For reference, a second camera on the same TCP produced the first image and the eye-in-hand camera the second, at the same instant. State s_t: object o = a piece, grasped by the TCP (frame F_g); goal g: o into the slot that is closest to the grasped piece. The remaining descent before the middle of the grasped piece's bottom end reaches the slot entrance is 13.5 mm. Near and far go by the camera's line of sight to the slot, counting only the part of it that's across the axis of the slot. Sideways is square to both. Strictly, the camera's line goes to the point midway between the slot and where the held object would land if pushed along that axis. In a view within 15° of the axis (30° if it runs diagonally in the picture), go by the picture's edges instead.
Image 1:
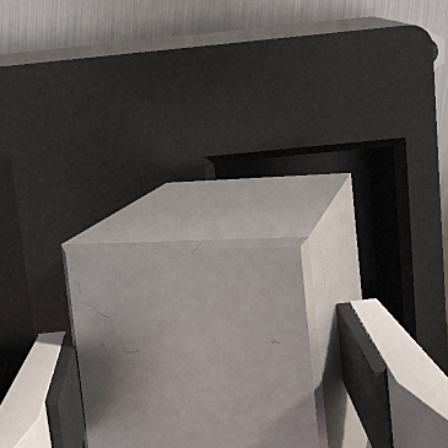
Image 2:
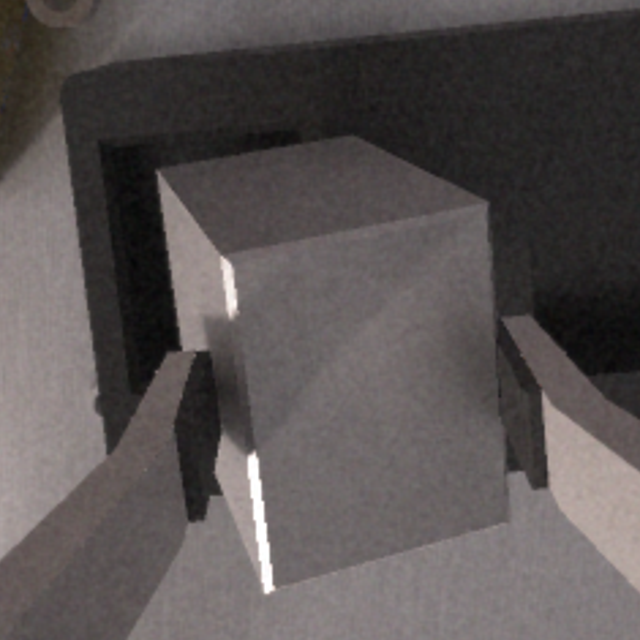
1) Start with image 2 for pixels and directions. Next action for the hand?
Tilt the piece's back end 17.6° left, pivoting on its leading end. Shift the piece 10.3 mm left and 3.5 mm away from the camera. Then guide it straight in.
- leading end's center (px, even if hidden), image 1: [268, 295]
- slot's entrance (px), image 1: [313, 268]
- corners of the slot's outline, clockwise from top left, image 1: [214, 165], [396, 147], [408, 368], [234, 382]
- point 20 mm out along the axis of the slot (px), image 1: [330, 303]
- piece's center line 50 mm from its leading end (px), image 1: [199, 399]
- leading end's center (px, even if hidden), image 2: [270, 275]
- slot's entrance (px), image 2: [217, 260]
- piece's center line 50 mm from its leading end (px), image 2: [372, 393]
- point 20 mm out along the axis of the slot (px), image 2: [207, 290]
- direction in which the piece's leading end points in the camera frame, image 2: [-0.27, -0.17, 0.95]
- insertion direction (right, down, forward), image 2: [0.04, -0.13, 0.99]
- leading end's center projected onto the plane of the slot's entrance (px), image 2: [273, 255]
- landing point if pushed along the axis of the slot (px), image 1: [260, 272]
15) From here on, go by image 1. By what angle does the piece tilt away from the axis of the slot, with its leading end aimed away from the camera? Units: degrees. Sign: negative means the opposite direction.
9.2
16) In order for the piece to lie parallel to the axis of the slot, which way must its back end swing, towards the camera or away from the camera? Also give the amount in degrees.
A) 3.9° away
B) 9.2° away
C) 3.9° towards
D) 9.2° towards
B
